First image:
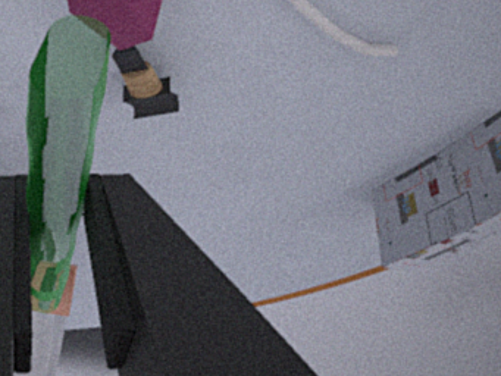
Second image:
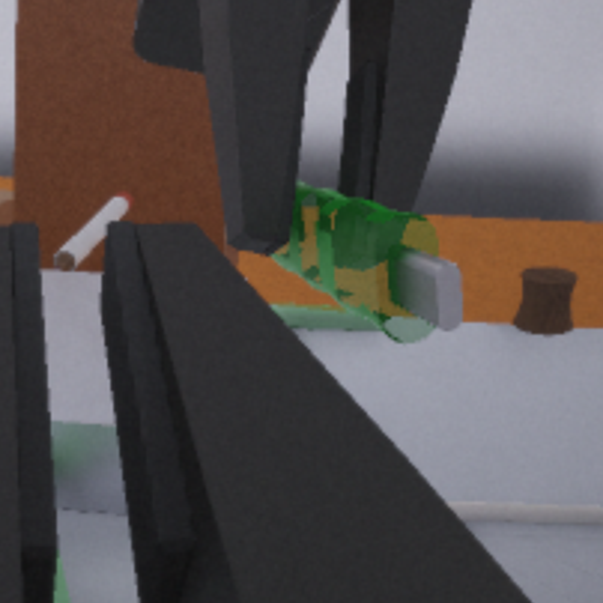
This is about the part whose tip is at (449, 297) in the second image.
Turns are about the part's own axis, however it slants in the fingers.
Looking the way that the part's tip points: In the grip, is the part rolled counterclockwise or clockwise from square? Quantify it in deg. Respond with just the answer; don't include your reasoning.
clockwise, 19°
